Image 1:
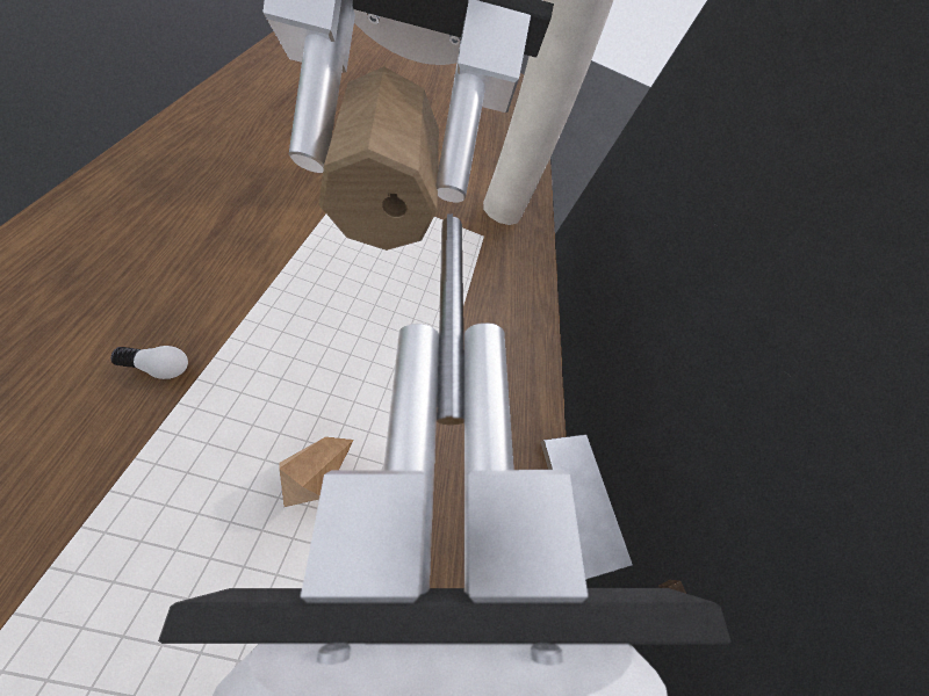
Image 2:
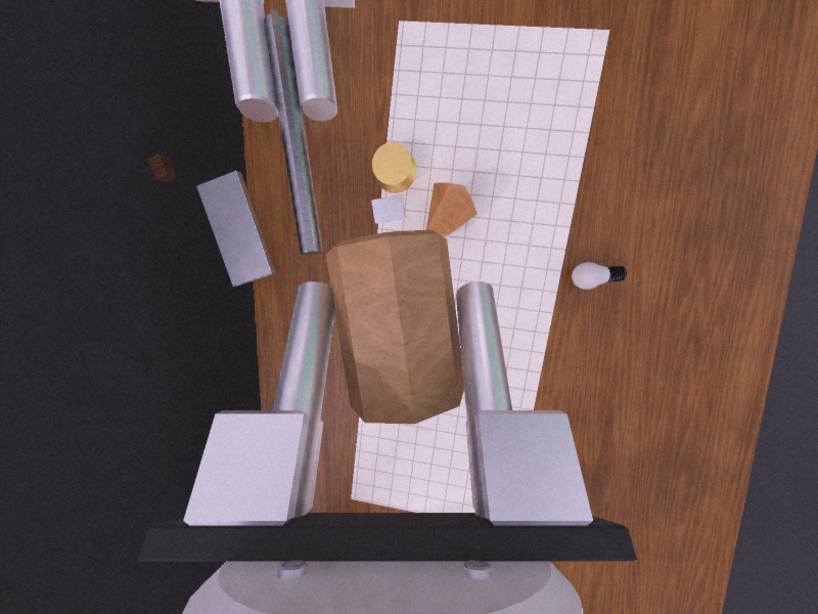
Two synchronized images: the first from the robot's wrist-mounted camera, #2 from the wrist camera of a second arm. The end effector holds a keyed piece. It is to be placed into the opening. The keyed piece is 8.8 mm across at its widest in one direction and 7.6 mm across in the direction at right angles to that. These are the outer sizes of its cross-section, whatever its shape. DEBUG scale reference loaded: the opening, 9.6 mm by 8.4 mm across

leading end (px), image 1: (451, 225)
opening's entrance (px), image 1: (394, 207)
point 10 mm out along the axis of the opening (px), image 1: (392, 227)
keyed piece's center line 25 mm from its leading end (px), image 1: (451, 277)
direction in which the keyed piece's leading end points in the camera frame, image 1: [-0.02, -0.88, 0.48]
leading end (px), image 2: (311, 253)
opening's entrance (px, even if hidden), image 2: (369, 243)
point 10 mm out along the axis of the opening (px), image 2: (364, 213)
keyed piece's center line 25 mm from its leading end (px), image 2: (300, 179)
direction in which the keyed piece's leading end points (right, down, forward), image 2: [0.13, 0.99, 0.09]
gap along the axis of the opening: 0 mm
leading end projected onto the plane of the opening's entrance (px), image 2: (312, 253)
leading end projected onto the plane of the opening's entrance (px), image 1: (451, 224)

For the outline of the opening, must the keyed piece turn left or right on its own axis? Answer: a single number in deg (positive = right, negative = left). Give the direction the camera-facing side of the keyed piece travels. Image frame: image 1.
10.6

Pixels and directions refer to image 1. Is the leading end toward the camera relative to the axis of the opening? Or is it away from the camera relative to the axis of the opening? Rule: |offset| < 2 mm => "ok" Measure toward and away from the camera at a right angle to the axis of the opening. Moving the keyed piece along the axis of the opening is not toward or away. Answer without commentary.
away

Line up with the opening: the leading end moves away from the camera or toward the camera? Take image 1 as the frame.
toward

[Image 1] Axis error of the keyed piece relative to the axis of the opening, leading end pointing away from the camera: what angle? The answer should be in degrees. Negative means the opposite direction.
0.0

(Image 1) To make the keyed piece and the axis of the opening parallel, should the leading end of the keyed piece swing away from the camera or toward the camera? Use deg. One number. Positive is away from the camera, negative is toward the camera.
0.0

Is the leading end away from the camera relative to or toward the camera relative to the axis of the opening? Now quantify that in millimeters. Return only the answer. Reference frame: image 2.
9 mm away

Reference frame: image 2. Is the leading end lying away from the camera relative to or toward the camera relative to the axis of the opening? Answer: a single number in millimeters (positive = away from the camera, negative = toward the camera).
9
